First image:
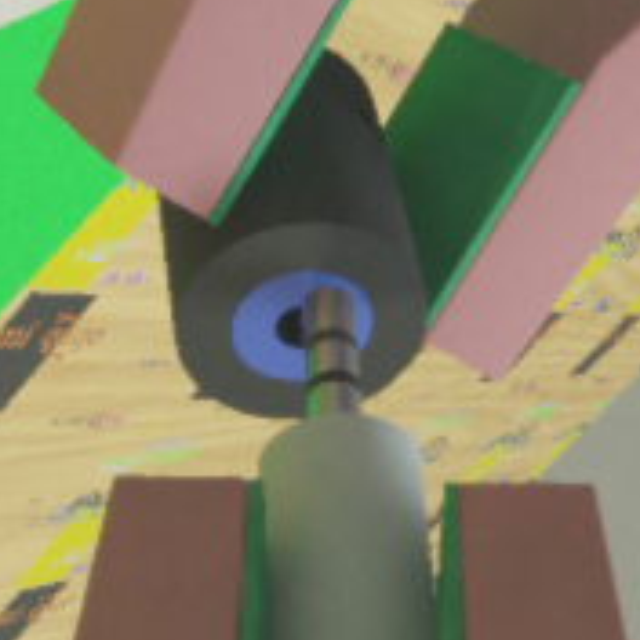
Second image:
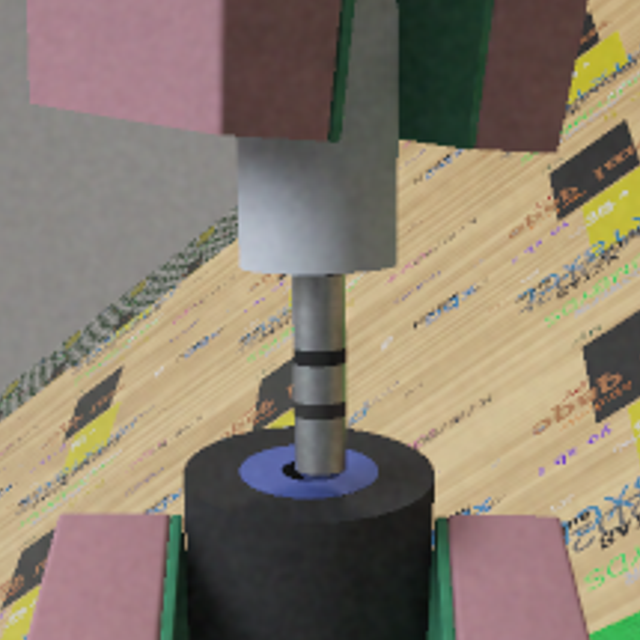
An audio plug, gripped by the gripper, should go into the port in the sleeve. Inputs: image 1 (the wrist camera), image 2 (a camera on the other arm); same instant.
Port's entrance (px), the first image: (302, 326)
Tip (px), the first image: (327, 298)
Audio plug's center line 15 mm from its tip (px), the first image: (340, 477)
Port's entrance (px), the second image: (309, 470)
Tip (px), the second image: (321, 475)
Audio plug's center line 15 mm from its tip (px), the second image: (318, 249)
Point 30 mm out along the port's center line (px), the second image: (312, 16)
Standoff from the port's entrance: 1.1 mm
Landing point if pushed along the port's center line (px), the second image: (320, 490)
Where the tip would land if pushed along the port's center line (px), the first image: (325, 288)
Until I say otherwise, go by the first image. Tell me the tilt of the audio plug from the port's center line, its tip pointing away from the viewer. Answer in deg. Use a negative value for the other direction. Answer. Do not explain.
-7
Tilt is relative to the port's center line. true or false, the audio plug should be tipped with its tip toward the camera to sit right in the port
false
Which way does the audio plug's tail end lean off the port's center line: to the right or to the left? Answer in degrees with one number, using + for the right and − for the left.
-6
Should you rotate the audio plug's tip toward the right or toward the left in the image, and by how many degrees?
Toward the left, 6°
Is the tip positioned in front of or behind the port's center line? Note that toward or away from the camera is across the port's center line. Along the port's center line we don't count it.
In front
